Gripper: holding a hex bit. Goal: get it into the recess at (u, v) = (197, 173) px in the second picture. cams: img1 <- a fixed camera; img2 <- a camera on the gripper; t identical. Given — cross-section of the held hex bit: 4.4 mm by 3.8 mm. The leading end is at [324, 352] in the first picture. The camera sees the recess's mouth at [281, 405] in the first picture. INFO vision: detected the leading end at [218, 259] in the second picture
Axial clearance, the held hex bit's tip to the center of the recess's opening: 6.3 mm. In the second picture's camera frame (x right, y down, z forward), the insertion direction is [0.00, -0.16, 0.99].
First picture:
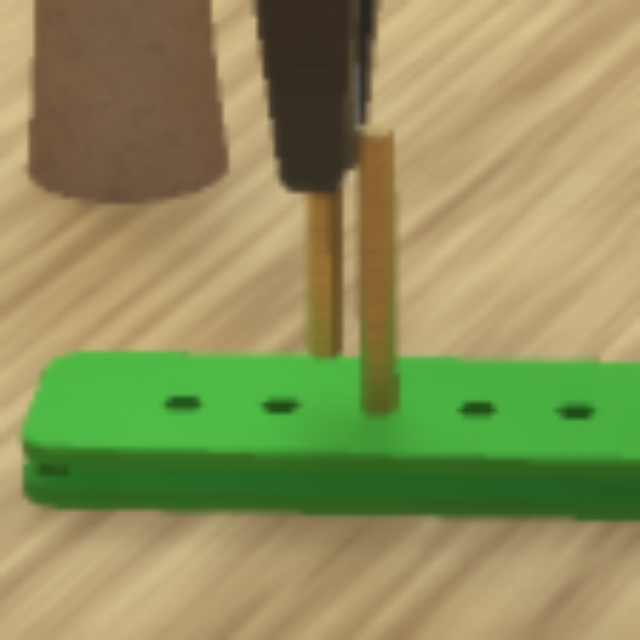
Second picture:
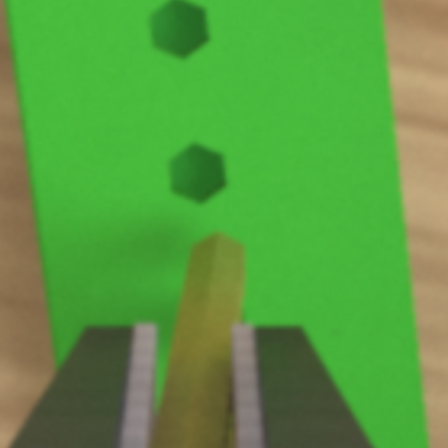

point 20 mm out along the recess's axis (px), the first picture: [277, 242]
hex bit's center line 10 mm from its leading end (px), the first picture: [324, 273]
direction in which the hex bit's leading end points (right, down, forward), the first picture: [-0.04, 0.90, 0.44]
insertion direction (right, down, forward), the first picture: [-0.02, 0.92, 0.39]
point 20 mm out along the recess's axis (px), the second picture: [196, 246]
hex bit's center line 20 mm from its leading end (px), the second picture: [203, 359]
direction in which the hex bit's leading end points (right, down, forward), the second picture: [0.05, -0.18, 0.98]
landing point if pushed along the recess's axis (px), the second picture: [217, 235]
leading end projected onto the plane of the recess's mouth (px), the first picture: [325, 403]
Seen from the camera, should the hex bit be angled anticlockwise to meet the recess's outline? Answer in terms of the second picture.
Yes
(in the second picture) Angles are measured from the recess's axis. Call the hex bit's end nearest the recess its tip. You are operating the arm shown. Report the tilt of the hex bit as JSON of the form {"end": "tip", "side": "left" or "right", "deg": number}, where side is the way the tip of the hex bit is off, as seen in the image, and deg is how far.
{"end": "tip", "side": "right", "deg": 3}
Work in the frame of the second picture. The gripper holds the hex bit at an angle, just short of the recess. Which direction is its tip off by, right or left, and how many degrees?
Right, 3 degrees
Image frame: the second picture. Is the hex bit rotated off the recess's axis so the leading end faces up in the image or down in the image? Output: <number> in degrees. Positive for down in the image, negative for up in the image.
-1
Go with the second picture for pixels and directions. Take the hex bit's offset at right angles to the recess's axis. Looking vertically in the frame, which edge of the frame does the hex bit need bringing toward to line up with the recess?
The top edge
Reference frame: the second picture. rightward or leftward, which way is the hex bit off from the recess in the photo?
rightward
